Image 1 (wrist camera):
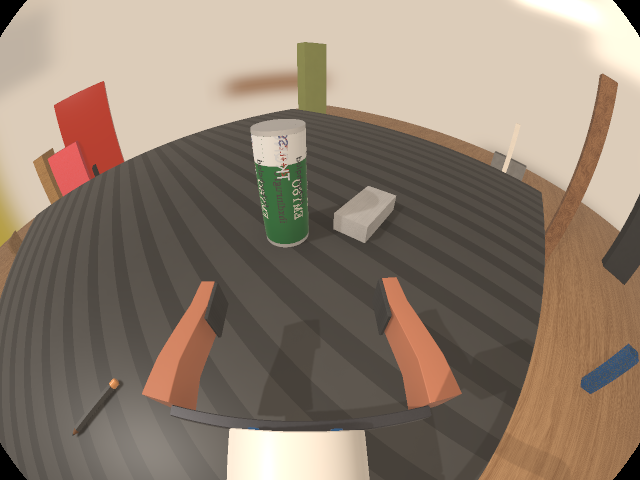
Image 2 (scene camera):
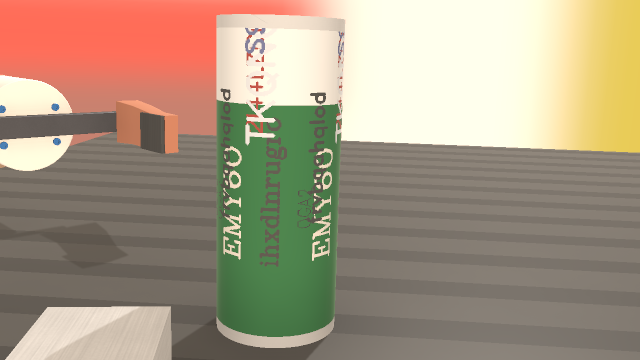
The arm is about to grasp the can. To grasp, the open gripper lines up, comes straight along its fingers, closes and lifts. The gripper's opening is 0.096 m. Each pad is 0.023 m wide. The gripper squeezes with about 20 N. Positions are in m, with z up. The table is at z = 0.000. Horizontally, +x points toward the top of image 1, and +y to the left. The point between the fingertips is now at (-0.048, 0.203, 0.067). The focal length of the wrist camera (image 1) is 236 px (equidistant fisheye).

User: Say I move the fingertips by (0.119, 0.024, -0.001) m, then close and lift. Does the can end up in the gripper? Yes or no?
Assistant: No

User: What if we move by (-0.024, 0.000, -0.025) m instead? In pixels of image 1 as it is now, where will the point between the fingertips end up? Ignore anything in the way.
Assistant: (298, 346)

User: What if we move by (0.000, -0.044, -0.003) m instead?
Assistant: (367, 296)
